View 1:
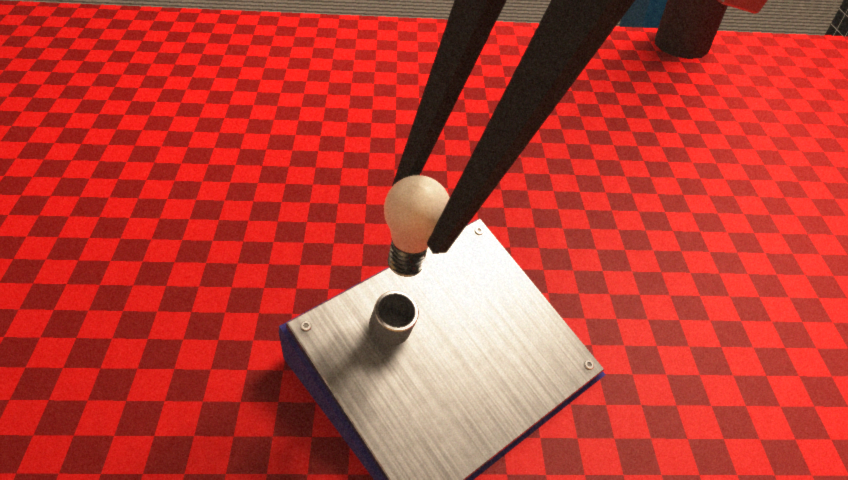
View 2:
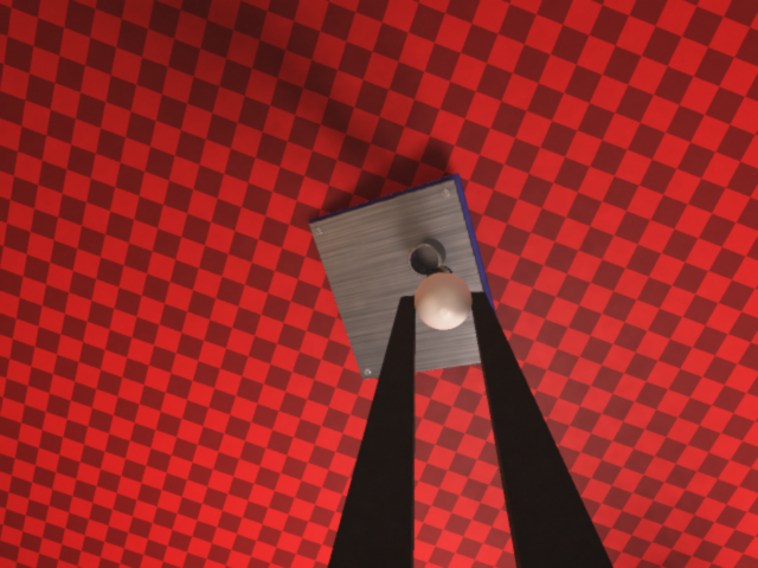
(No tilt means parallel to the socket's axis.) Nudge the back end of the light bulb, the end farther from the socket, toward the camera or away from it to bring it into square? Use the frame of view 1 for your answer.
Toward the camera
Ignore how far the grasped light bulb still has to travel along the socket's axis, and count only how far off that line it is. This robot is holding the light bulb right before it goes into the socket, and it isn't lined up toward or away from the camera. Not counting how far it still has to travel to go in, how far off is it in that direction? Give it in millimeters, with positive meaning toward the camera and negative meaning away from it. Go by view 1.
-11.4 mm
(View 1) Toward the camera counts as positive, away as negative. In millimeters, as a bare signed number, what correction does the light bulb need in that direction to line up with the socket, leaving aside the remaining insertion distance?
11.4
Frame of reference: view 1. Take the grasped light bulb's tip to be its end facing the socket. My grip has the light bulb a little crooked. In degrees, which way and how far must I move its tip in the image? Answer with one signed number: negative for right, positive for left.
6°
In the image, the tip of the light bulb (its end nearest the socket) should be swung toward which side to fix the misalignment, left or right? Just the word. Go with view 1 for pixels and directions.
left
